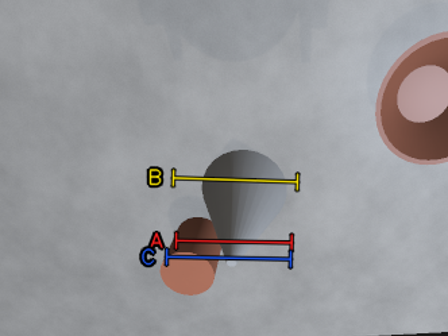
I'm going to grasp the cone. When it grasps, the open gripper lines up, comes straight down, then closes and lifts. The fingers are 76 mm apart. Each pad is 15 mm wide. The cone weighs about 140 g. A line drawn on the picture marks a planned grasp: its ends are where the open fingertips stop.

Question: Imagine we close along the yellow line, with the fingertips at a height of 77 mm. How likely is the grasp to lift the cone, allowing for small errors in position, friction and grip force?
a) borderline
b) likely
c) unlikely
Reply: c
